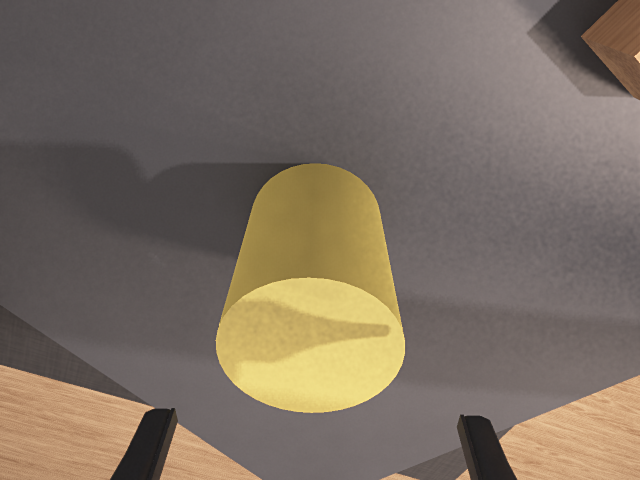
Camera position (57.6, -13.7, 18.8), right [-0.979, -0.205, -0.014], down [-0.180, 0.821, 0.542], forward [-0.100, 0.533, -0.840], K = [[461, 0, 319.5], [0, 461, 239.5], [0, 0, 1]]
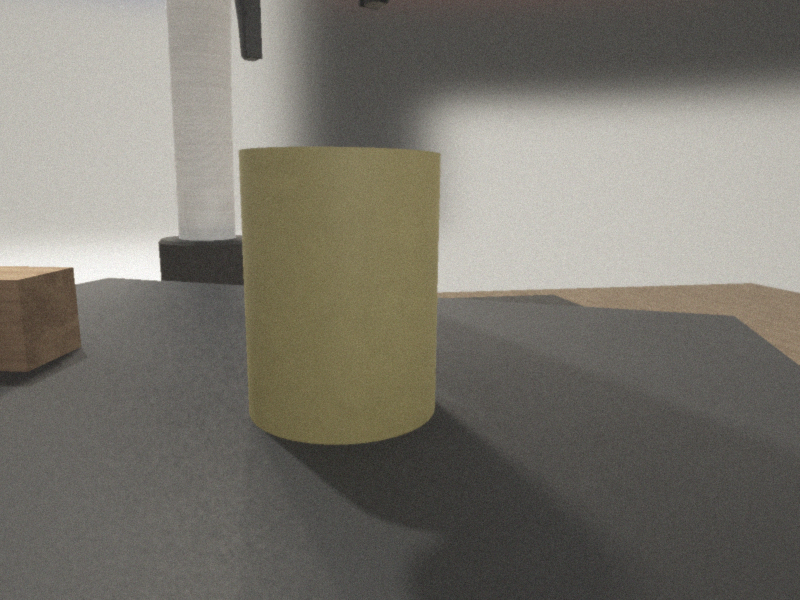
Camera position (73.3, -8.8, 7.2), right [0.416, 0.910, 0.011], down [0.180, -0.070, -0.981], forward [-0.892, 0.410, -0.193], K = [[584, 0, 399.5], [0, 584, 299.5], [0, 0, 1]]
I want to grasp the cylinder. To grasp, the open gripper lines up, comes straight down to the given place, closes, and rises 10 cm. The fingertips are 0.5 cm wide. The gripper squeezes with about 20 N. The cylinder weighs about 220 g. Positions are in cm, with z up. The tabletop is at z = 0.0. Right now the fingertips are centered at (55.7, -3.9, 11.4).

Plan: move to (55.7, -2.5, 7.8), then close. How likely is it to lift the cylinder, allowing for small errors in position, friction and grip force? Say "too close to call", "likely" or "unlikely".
likely

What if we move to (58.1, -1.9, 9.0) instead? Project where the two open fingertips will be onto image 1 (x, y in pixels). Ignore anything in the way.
(116, 377) and (343, 382)

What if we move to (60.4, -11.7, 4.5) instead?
(85, 2) and (341, 8)
